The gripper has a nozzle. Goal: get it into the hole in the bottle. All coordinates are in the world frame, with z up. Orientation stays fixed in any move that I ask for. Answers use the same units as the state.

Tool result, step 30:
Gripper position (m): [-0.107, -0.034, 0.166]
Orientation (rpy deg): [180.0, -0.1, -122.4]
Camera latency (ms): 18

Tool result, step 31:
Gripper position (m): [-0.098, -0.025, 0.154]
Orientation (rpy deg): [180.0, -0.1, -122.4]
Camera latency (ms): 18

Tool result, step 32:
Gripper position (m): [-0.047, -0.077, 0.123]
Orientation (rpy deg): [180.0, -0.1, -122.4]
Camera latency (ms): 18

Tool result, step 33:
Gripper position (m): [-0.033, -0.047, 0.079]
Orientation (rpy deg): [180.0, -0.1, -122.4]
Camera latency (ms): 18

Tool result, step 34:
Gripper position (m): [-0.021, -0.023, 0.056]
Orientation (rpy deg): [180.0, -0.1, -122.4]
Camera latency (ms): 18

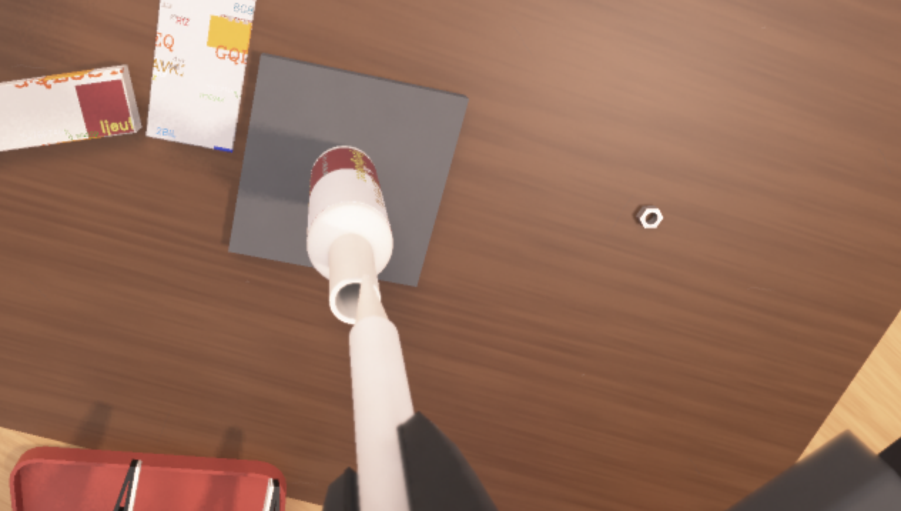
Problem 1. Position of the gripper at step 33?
[-0.033, -0.047, 0.079]
